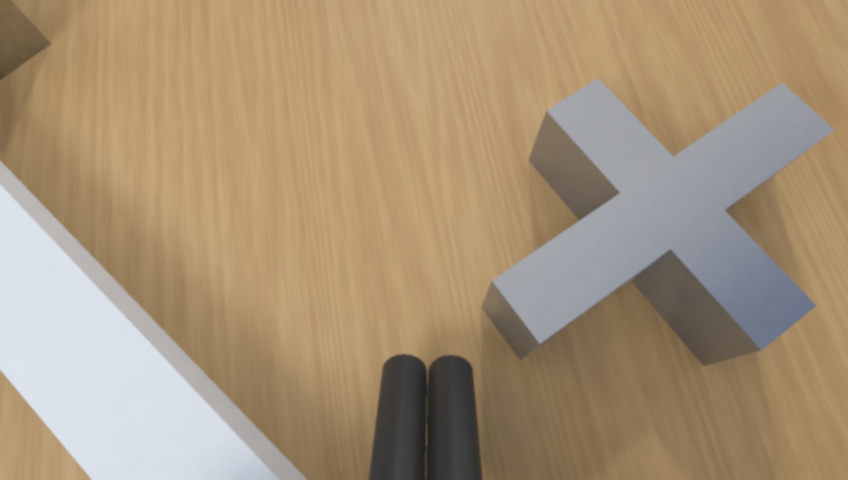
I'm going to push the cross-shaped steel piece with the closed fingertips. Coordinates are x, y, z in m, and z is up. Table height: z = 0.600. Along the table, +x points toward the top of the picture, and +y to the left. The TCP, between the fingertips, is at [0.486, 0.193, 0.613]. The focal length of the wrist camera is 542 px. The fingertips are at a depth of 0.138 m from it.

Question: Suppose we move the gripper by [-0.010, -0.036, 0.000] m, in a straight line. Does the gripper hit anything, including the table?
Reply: No.
